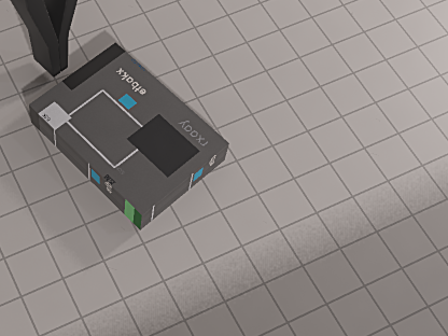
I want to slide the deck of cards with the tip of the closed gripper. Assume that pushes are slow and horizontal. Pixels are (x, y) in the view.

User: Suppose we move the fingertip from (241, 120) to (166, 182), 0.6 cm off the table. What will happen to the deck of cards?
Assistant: It slides, and turns clockwise by about 35° (seen from above).

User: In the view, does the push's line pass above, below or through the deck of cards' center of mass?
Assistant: Below it

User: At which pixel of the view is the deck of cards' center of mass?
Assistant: (127, 132)

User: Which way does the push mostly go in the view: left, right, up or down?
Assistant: left
